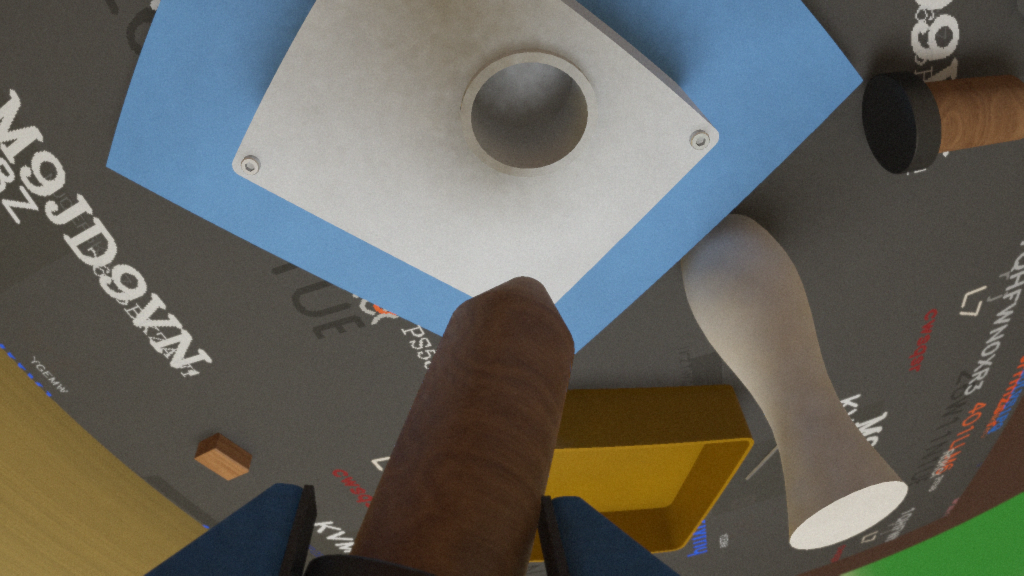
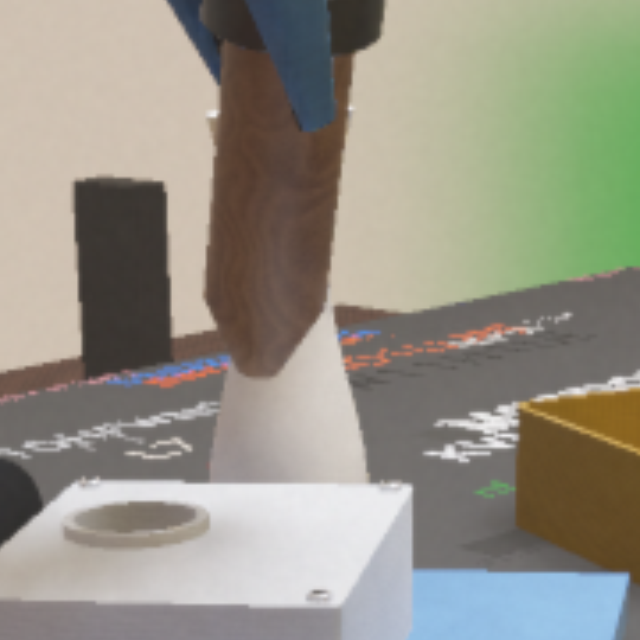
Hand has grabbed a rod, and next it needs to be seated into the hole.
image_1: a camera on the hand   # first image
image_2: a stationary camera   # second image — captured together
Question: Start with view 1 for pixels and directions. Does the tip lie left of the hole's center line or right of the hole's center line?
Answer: Left

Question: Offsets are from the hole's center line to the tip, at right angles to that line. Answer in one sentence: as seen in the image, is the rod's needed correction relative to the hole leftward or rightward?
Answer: Its needed correction is rightward.

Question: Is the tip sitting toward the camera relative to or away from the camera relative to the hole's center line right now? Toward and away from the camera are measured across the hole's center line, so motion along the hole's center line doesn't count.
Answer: Away

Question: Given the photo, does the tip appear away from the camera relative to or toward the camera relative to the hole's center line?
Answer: Away

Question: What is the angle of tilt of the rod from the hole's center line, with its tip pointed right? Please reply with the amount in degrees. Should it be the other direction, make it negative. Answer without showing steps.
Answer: 16

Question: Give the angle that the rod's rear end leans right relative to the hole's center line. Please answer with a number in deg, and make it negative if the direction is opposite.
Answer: -16

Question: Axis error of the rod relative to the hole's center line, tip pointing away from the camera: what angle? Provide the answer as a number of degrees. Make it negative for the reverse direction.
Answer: 3
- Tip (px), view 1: (526, 293)
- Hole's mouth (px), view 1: (529, 117)
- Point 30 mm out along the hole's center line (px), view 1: (542, 172)
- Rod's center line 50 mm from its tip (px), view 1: (472, 462)
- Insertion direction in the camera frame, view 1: [-0.06, -0.65, 0.76]
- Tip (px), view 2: (257, 369)
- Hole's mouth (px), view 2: (135, 516)
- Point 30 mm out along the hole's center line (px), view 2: (129, 391)
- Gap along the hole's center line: 32.0 mm
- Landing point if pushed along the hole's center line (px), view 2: (261, 501)
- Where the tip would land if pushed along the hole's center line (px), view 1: (517, 221)

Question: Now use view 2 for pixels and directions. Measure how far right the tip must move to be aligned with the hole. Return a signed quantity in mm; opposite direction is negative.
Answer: -31.1
